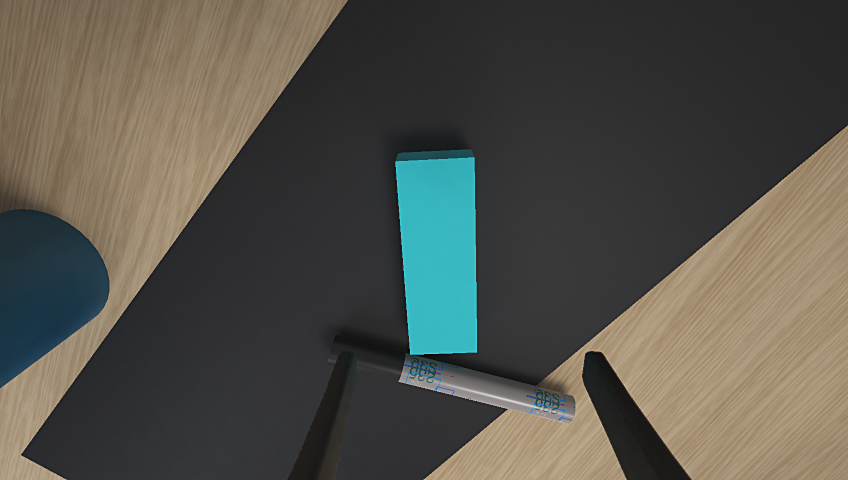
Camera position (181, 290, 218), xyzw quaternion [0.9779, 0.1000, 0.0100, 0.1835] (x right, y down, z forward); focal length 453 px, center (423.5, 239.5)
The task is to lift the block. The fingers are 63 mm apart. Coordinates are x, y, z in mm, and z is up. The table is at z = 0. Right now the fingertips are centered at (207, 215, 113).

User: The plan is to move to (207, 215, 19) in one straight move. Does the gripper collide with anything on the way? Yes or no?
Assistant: No

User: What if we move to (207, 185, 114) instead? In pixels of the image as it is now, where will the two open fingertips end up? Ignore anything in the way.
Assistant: (341, 450) and (552, 451)

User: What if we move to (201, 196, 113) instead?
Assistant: (327, 415) and (542, 416)

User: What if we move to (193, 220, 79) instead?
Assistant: (334, 287) and (518, 287)

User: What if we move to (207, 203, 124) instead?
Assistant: (343, 429) and (580, 430)

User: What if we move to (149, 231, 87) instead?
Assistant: (194, 240) and (394, 239)

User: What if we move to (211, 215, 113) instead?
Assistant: (370, 367) and (597, 368)

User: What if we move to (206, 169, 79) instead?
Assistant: (351, 408) and (515, 409)

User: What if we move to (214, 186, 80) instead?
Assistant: (379, 378) and (549, 378)
